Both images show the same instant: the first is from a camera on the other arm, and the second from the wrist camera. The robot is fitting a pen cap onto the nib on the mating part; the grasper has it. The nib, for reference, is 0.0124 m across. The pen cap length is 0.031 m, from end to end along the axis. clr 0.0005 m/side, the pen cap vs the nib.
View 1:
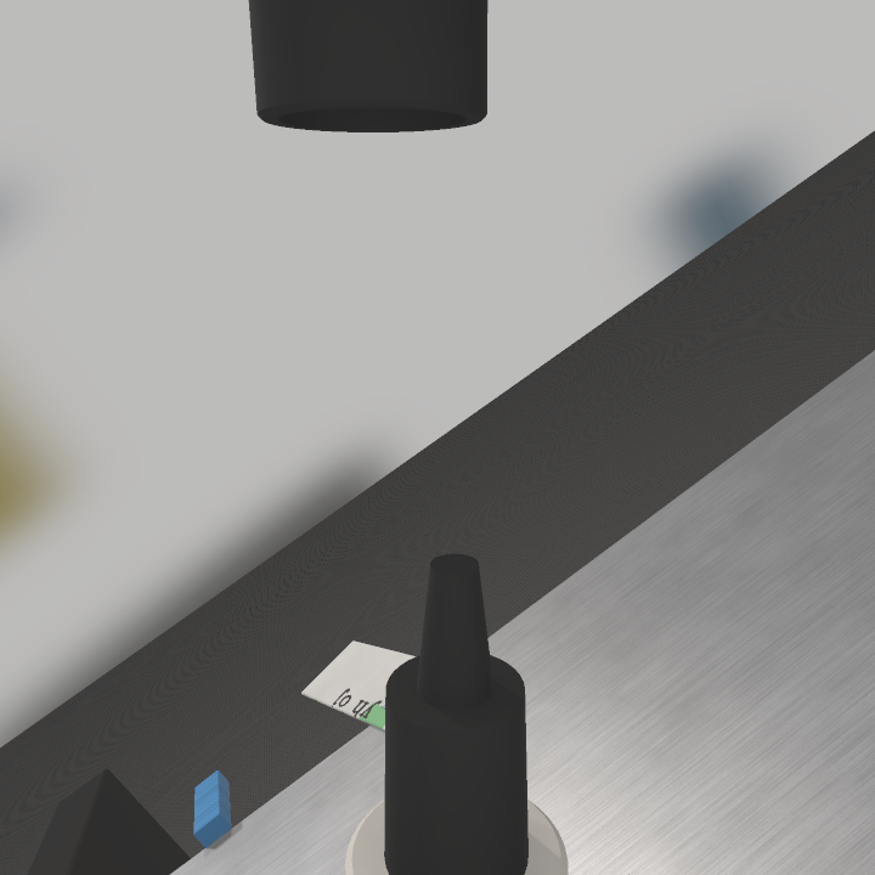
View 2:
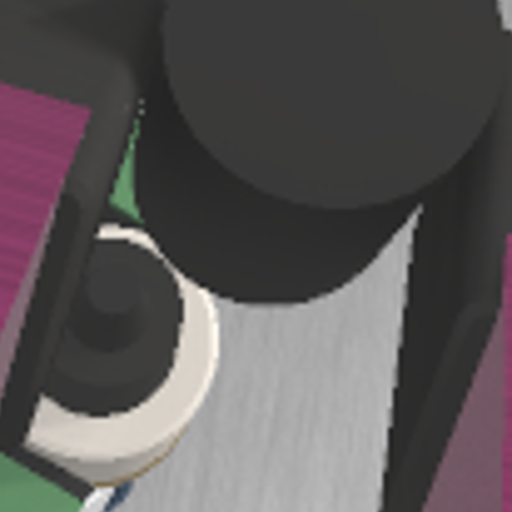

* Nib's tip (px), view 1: (454, 563)
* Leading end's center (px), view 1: (373, 120)
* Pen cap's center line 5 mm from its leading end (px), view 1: (370, 43)
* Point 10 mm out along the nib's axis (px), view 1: (453, 437)
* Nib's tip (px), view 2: (114, 288)
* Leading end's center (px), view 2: (270, 171)
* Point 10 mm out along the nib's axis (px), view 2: (120, 264)
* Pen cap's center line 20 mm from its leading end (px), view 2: (310, 92)
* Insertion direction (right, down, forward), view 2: [-0.25, 0.25, 0.94]
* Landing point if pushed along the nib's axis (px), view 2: (224, 261)
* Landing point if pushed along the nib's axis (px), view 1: (387, 535)
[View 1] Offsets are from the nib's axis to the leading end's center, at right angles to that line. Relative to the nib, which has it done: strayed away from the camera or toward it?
away
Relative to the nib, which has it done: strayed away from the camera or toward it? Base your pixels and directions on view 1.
away
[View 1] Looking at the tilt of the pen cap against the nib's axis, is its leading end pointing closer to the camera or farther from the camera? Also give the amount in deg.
0°
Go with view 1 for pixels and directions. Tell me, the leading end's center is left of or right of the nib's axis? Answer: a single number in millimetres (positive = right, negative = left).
-5.3
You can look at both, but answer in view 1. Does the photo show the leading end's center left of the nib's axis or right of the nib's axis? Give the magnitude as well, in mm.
5.3 mm left
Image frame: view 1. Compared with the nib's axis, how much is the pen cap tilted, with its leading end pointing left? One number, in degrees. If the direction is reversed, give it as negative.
0
